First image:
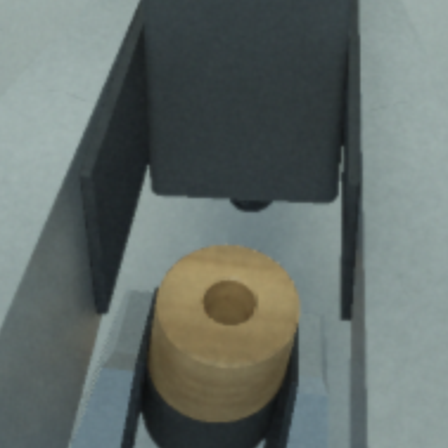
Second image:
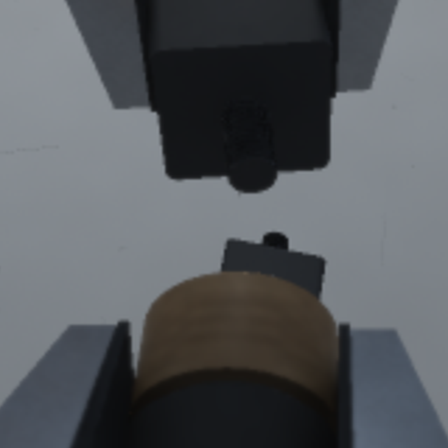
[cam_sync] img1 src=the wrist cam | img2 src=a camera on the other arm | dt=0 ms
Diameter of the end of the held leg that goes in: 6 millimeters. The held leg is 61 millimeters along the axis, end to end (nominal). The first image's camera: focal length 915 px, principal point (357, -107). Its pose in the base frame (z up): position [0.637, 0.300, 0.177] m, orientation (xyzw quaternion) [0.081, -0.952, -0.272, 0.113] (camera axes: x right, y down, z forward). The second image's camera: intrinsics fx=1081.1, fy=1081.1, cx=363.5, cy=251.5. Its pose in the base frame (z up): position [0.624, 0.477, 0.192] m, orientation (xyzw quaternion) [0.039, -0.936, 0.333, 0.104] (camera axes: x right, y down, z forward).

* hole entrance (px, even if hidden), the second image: (241, 333)
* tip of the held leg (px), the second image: (252, 177)
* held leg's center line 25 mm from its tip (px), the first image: (254, 38)
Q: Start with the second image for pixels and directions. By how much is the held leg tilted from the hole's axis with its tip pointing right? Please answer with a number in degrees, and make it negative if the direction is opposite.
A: +8
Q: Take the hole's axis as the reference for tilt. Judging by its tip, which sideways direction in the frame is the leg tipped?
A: Right
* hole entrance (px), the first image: (229, 300)
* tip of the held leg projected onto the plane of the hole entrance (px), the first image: (227, 311)
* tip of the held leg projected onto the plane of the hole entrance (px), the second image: (240, 322)
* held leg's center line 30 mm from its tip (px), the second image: (234, 16)
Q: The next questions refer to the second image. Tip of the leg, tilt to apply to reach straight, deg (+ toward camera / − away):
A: 2°
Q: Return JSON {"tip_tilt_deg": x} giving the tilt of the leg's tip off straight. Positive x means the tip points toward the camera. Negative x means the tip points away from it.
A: {"tip_tilt_deg": -2}
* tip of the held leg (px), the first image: (251, 195)
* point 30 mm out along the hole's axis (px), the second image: (257, 140)
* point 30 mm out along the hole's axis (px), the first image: (264, 135)
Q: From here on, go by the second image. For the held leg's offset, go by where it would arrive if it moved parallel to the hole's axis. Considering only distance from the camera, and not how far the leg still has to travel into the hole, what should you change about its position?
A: Move it farther from the camera
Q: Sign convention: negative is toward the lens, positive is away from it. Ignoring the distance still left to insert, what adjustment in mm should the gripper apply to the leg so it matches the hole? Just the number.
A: 2
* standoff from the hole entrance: 22 mm
